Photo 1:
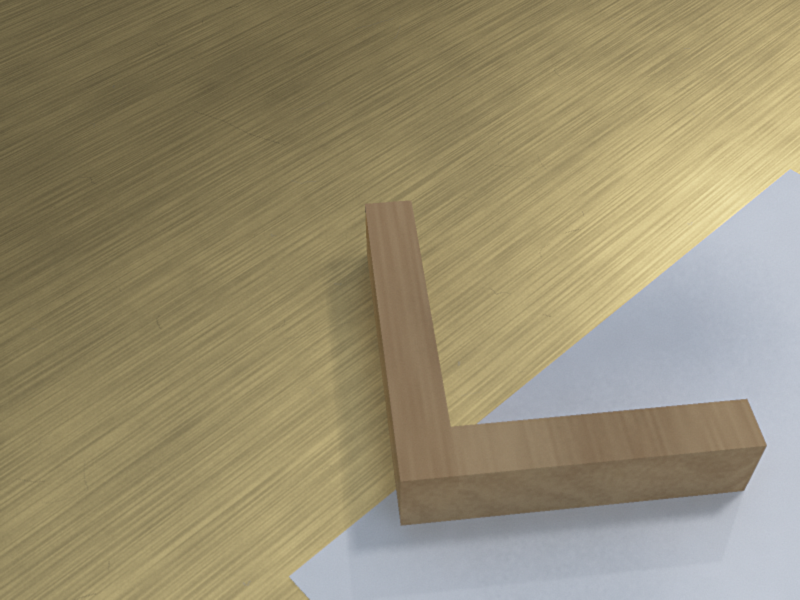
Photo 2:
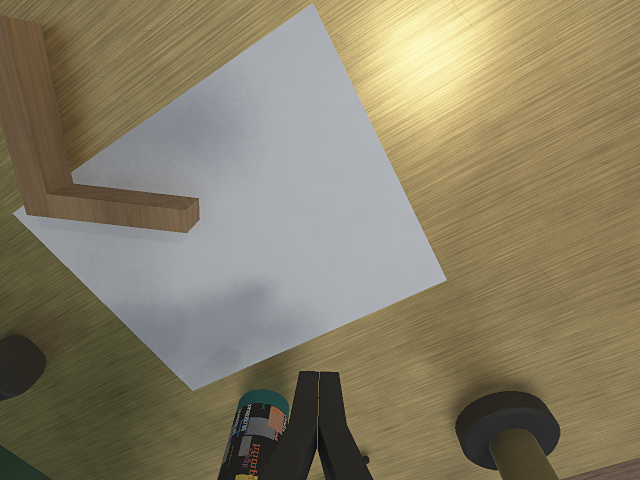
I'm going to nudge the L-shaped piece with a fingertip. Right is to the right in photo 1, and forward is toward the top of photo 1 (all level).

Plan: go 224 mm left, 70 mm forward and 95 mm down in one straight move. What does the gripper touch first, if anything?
Nothing
